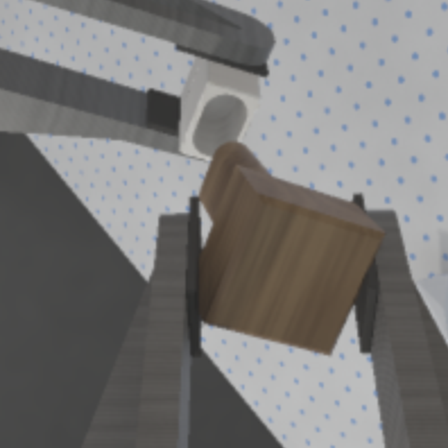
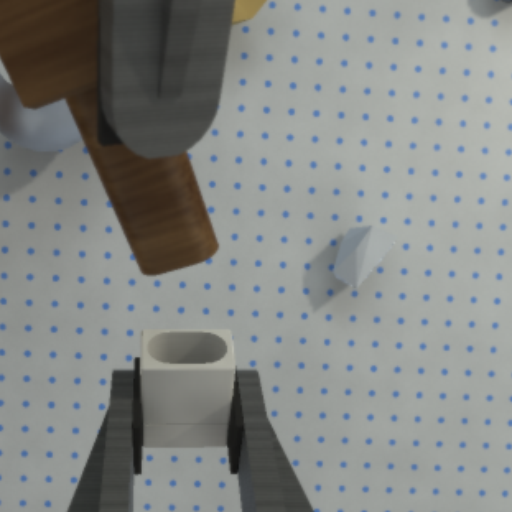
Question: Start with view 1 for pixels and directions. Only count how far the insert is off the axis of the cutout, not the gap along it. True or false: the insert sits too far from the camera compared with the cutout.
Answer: False
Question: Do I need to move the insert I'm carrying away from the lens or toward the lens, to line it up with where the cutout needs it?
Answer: I need to move it away from the lens.
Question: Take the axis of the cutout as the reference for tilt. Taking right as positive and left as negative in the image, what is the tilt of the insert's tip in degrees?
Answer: -11°
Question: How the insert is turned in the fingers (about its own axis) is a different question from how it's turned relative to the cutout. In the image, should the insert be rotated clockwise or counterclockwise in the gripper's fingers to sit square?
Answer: counterclockwise
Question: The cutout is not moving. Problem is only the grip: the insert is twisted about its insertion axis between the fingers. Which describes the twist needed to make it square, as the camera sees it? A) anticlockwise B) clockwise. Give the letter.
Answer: A
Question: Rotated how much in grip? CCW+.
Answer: -23°
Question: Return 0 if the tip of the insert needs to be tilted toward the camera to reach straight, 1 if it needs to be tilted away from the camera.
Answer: 0
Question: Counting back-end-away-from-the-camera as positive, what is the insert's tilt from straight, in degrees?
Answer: -17 degrees
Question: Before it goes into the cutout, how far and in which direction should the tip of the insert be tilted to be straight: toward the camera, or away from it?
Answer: 17° toward the camera
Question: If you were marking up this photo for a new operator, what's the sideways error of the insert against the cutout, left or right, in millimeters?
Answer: Right, 0.9 mm
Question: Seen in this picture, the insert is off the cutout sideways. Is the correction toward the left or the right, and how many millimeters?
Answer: Toward the left, 0.9 mm
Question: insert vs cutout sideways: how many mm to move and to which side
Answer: 0.9 mm, left
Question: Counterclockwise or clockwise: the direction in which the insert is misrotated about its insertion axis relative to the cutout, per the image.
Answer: clockwise
